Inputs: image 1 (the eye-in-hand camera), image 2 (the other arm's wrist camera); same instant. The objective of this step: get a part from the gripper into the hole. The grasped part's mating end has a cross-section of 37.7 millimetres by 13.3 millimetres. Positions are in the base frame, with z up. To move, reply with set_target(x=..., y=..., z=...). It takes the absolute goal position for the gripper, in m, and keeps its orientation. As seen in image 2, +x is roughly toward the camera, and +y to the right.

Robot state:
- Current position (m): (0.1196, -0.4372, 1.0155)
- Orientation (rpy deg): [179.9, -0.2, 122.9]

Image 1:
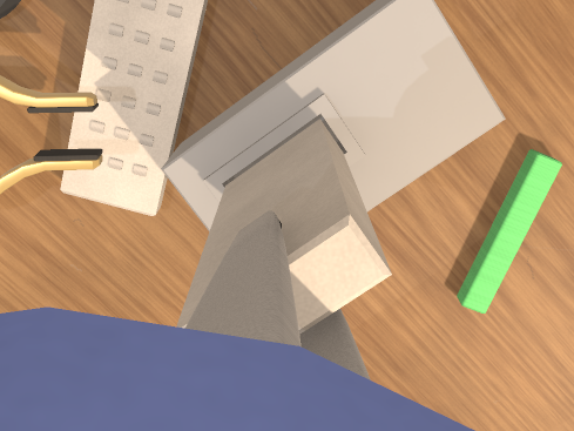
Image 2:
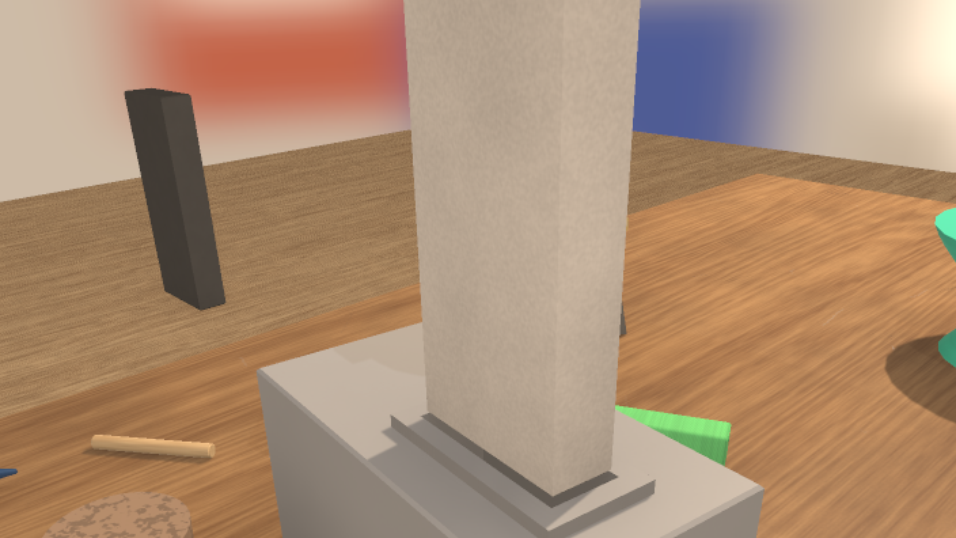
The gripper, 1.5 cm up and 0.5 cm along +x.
set_target(x=0.1246, y=-0.4372, z=1.0305)
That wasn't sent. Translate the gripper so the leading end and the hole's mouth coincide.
set_target(x=0.1195, y=-0.4372, z=1.0153)
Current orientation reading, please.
[179.9, -0.2, 122.9]
